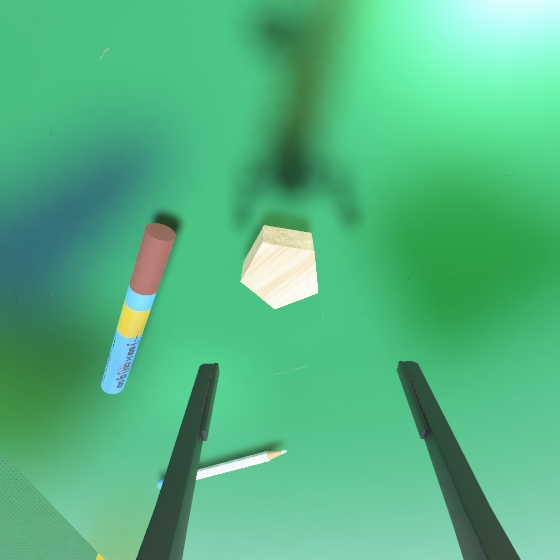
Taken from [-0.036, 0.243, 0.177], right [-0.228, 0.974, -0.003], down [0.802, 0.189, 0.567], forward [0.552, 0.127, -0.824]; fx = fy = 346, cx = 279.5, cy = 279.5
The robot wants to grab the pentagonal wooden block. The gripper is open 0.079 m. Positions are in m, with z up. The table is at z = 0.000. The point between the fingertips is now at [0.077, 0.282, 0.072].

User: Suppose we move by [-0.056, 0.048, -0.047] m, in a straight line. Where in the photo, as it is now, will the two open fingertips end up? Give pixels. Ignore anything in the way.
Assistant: [346, 231] and [511, 229]

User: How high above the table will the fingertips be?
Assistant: 0.025 m

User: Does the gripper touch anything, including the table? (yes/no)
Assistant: no
